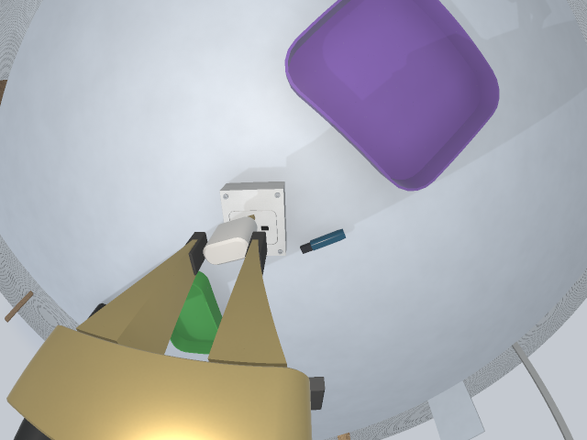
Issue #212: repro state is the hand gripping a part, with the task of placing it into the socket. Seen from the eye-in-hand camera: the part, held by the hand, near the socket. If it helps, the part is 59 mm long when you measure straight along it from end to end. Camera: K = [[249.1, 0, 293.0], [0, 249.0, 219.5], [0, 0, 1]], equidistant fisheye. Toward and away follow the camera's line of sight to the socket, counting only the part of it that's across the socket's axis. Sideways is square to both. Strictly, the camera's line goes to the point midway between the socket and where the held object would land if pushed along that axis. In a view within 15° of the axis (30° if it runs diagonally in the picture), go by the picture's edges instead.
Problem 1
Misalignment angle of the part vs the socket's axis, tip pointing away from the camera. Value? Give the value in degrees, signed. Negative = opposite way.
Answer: 0
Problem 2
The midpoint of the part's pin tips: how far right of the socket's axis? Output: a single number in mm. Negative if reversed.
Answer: -14.0
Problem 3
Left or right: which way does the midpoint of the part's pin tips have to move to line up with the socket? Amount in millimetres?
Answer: right, 14.0 mm
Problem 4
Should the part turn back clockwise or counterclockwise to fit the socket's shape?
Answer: clockwise
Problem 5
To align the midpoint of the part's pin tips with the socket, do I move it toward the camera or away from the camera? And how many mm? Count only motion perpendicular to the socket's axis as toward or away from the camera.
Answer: away, 4.4 mm
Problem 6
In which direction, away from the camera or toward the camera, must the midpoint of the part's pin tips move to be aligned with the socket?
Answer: away
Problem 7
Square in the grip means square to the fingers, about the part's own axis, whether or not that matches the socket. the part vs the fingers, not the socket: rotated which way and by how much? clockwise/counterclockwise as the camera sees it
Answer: counterclockwise, 16°
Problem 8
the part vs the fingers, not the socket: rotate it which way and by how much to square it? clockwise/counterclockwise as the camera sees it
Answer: clockwise, 16°
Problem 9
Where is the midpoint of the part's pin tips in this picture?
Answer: [240, 220]
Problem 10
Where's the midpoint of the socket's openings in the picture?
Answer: [253, 228]
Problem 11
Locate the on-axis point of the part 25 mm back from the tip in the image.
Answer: [235, 232]
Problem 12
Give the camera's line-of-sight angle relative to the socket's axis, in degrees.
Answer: 28 degrees
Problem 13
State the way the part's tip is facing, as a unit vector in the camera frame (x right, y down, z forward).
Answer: [0.01, -0.42, 0.91]
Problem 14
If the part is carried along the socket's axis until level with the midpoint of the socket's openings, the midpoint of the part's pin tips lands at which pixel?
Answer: [241, 218]
